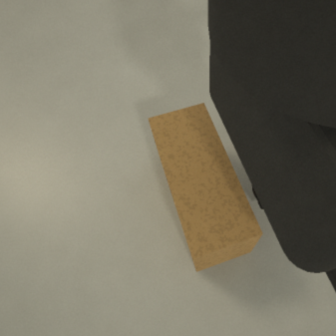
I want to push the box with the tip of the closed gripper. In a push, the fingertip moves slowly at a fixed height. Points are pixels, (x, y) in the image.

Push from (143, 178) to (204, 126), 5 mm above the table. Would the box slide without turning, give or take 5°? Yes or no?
No
